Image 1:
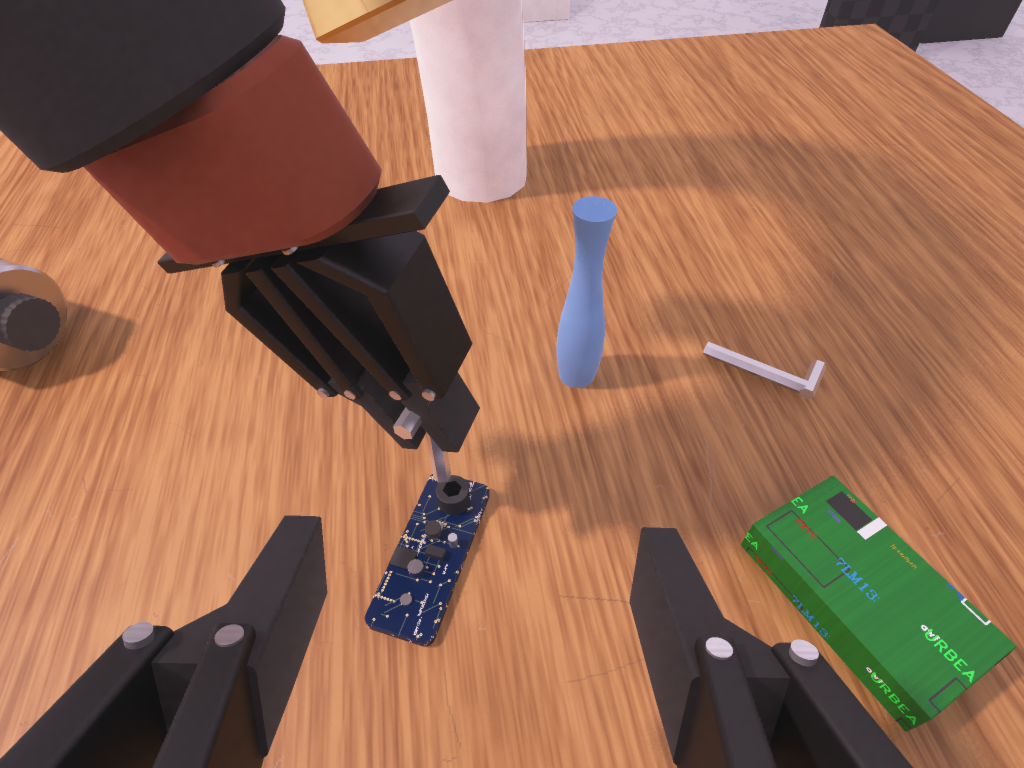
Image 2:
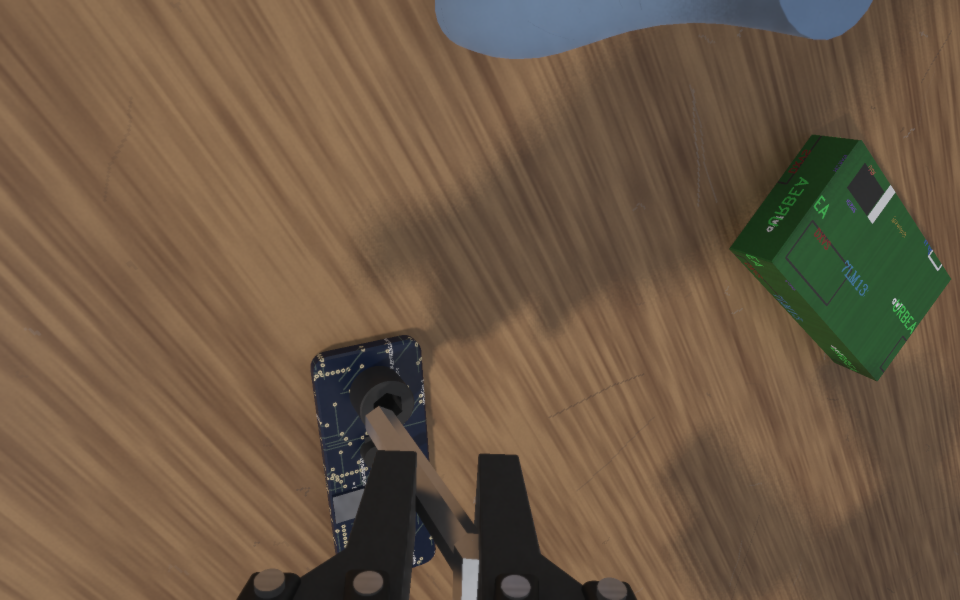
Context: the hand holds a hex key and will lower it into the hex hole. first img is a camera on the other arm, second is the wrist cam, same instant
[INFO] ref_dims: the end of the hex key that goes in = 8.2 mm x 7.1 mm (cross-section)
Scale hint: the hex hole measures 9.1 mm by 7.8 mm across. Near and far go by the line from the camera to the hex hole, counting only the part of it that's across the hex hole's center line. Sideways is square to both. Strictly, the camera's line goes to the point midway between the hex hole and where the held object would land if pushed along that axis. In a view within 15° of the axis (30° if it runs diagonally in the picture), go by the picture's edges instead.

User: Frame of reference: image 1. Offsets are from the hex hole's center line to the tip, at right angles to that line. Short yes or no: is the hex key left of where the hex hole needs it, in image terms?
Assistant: Yes
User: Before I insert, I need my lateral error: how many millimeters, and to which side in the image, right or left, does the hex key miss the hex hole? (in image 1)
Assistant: 4 mm, left
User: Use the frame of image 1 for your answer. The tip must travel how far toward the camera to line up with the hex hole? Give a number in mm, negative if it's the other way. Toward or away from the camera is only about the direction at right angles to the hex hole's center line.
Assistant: 3
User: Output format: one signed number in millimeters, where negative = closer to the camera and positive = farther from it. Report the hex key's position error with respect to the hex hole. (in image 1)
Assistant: 3
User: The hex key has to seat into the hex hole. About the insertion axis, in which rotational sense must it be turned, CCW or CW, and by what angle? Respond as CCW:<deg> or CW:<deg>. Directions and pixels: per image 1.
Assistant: CCW:4
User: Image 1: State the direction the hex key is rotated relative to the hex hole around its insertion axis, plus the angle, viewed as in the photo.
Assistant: clockwise, 4°
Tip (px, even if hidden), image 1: (442, 476)
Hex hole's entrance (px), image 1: (452, 488)
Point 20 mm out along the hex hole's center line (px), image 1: (448, 464)
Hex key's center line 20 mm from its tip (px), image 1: (438, 451)
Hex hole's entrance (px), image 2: (387, 407)
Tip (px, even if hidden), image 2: (378, 419)
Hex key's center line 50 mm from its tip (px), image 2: (454, 533)
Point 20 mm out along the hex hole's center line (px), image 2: (413, 443)
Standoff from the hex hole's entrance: 7 mm
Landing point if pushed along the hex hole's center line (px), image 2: (370, 407)
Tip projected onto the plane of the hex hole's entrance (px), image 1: (443, 484)
